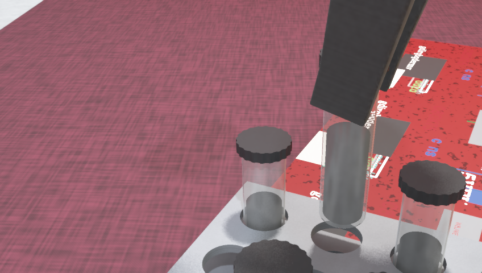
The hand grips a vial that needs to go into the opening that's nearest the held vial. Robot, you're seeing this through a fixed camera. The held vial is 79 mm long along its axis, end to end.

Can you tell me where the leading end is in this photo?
x=342, y=214

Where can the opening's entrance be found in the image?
x=336, y=236

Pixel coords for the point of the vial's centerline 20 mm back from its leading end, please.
x=344, y=179

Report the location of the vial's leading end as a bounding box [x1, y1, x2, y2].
[321, 200, 363, 228]

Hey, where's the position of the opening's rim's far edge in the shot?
x=337, y=220

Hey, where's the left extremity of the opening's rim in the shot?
x=310, y=233

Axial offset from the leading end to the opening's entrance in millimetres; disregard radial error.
16.1 mm

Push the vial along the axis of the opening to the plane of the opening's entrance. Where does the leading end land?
x=339, y=242

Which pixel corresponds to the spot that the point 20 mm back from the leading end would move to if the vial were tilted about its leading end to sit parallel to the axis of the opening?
x=345, y=177

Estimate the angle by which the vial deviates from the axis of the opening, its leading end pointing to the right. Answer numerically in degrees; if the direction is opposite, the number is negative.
0

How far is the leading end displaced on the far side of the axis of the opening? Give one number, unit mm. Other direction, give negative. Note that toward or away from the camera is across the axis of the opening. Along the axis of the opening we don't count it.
-3.9

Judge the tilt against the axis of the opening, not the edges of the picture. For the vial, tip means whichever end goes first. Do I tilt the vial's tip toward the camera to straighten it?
Yes.

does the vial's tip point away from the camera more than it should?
yes
